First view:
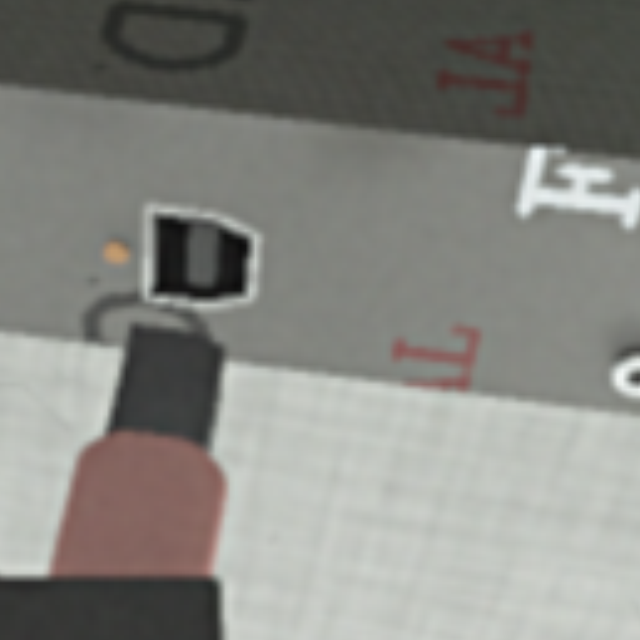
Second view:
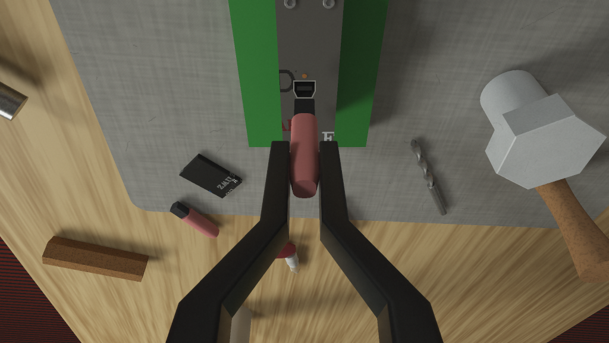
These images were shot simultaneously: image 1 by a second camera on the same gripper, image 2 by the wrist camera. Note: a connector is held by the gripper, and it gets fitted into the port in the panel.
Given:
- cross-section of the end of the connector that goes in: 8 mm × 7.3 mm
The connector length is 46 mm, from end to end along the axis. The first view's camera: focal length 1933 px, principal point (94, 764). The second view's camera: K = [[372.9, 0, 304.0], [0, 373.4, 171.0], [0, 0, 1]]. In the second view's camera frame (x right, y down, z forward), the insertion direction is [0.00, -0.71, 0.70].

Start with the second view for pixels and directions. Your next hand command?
It's lined up and straight, so push it straight in.

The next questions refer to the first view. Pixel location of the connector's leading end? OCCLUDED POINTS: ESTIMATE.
(177, 365)

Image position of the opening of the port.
(200, 260)

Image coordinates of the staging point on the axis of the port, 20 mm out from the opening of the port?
(160, 441)

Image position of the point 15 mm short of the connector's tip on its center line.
(145, 510)

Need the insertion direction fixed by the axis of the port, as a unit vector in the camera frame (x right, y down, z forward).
[0.18, -0.81, 0.55]

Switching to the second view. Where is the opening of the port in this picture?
(304, 89)

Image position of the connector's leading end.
(304, 105)

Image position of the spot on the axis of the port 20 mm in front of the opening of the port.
(304, 117)

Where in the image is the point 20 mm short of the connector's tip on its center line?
(304, 137)

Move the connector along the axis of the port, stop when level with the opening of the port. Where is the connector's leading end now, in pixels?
(304, 89)

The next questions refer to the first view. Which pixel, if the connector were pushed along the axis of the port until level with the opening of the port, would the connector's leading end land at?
(201, 260)
